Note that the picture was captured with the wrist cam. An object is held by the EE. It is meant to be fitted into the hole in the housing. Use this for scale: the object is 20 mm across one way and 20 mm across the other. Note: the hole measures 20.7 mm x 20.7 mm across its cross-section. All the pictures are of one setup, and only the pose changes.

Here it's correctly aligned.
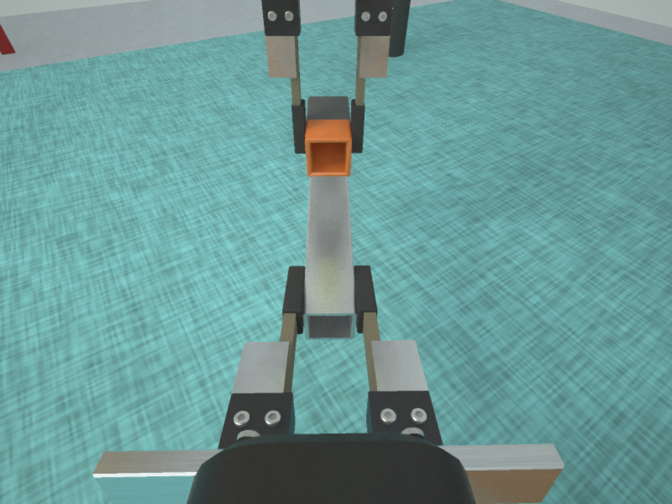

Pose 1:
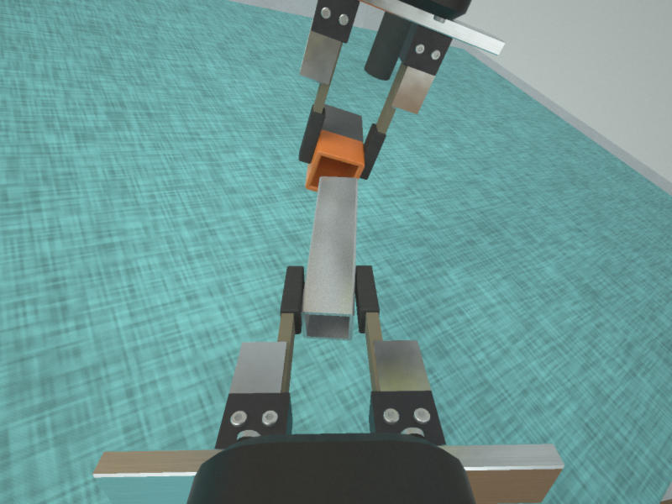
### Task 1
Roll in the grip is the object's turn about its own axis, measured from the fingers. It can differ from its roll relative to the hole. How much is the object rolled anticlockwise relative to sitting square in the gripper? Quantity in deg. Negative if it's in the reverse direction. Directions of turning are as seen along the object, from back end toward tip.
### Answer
0

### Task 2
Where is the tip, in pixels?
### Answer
[338, 192]

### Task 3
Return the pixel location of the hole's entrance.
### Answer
[334, 177]

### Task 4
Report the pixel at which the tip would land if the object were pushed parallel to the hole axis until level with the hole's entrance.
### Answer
[338, 181]

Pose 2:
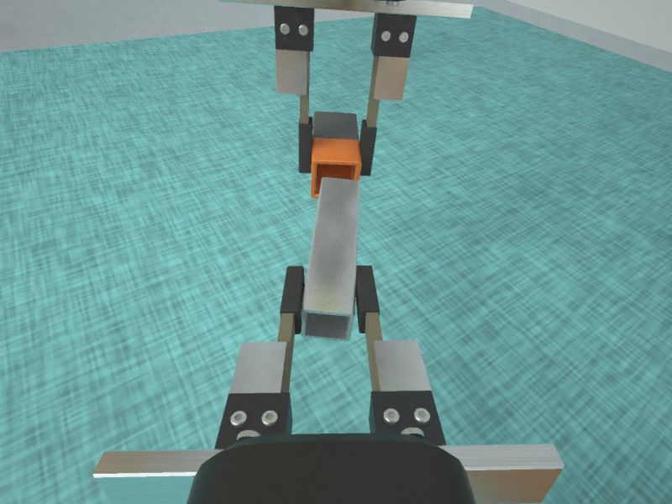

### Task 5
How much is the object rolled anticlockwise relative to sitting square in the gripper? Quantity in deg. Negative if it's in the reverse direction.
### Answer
-4

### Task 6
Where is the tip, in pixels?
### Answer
[339, 193]

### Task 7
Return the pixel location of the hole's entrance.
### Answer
[335, 181]

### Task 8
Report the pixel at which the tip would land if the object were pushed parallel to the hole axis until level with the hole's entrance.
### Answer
[339, 182]
